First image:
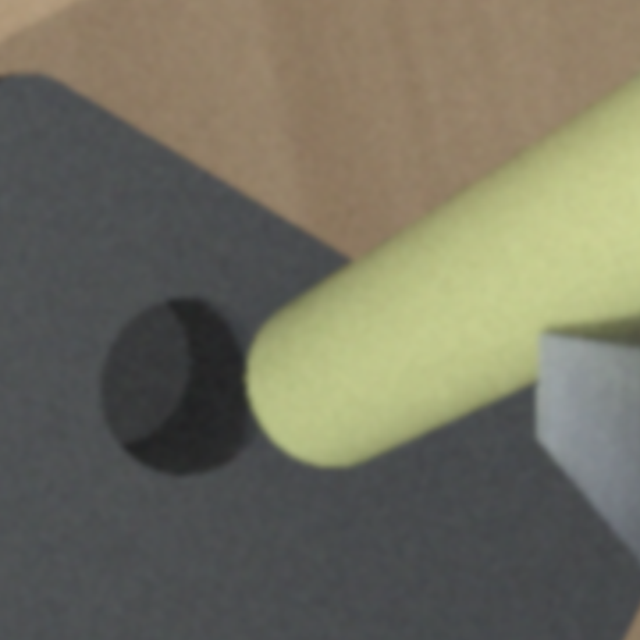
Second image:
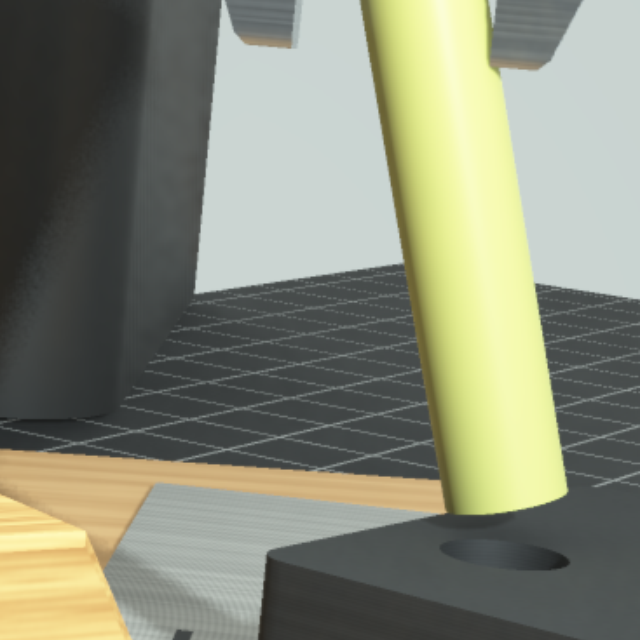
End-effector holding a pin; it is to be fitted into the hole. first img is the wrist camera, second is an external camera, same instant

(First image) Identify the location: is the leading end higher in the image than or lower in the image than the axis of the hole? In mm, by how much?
higher, 2.6 mm

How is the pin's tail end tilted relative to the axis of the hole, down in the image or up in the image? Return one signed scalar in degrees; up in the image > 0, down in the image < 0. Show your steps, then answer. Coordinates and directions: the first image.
Leading end at (330, 380)
30 mm back along its center line: (533, 266)
If it were straight, that would be at (540, 432)
The difference has a component of 158.5 px up in the image
At about 20.47 px/mm, that's 158.5 / 20.47 = 7.7 mm
Its tail end leans asin(7.7 / 30) = 15° that way, so its leading end points down in the image
Answer: 15

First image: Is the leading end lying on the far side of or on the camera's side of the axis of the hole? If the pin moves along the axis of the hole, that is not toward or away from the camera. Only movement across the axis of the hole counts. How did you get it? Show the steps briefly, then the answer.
The first image: leading end at (330, 380), hole at (187, 386)
The second image: leading end at (506, 500), hole at (504, 554)
Let g be the gap along the axis, d the offset away from the first image's camera, and s the offset downward in the first image
s ≈ -2.6 mm
In the first image it looks 8.0 mm out along the axis: 0.3 g + 0.95 d + 0.03 s = 8.0
In the second image it looks 4.6 mm out along the axis: 0.98 g + 0.21 d - 0.06 s = 4.6
Solving: g = 2.9 mm, d = 7.6 mm
Answer: far side
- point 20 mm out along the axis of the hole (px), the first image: (299, 419)
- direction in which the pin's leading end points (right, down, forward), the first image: [-0.37, 0.27, 0.89]
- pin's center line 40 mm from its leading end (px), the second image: (428, 25)
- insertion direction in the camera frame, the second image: [-0.08, 0.97, 0.21]
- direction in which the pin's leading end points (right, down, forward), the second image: [0.19, 0.97, 0.16]
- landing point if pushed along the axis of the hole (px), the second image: (502, 534)
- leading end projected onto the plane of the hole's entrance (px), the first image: (313, 376)

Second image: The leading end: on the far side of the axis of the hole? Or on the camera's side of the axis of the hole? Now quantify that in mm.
far side, 7.9 mm

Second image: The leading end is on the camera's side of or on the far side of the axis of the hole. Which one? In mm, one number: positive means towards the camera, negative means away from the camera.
-7.9
